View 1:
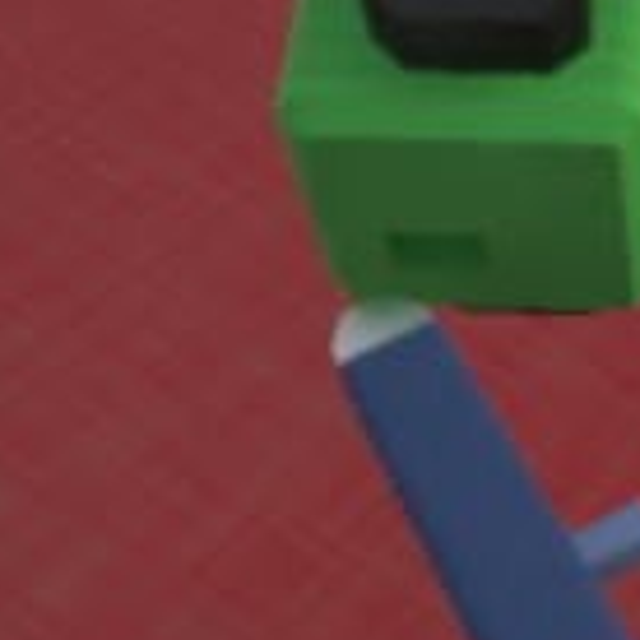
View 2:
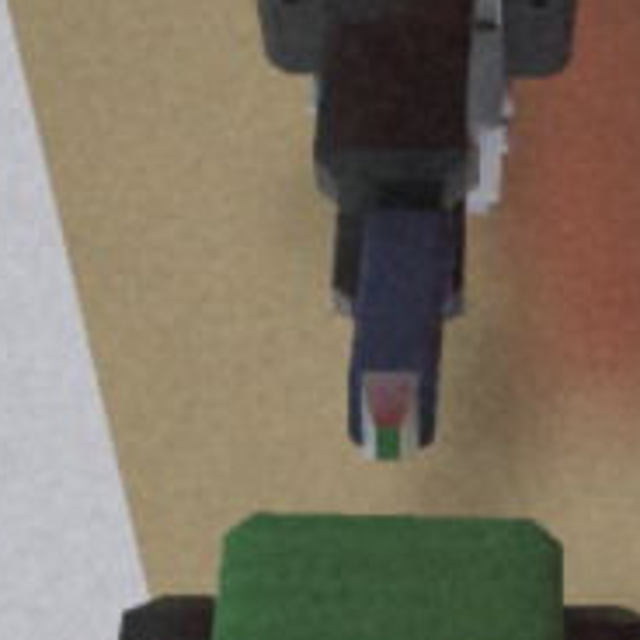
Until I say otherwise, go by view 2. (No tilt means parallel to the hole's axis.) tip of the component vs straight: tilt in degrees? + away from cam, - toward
-31°
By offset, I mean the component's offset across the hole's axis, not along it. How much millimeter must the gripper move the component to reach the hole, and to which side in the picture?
4.1 mm to the right
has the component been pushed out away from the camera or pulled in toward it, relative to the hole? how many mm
pulled in toward the camera, 3.5 mm
